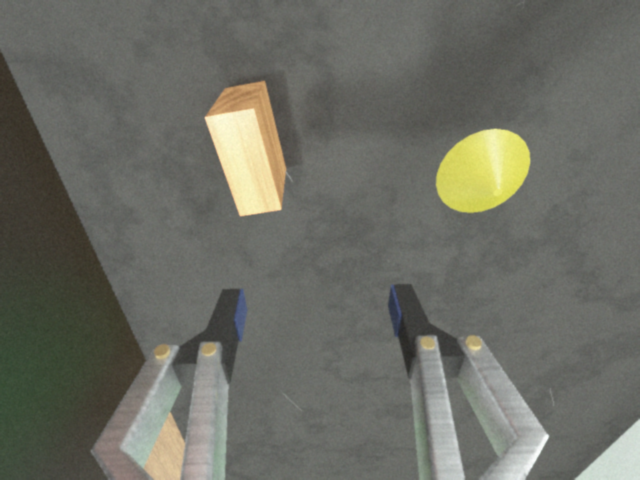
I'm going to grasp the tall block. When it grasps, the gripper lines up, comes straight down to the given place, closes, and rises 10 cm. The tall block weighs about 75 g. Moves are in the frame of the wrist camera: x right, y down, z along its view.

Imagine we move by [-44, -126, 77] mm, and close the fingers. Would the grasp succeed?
No

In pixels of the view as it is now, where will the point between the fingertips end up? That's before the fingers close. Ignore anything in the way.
[246, 73]

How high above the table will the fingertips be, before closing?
32 mm

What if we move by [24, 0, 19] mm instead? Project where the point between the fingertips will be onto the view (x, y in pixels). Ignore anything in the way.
[370, 290]

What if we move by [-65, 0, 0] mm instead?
[156, 297]

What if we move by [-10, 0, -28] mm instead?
[287, 311]

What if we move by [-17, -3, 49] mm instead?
[285, 277]

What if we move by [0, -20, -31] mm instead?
[316, 249]

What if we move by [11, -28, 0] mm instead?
[345, 228]

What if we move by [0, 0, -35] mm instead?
[316, 315]

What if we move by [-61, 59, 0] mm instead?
[166, 444]
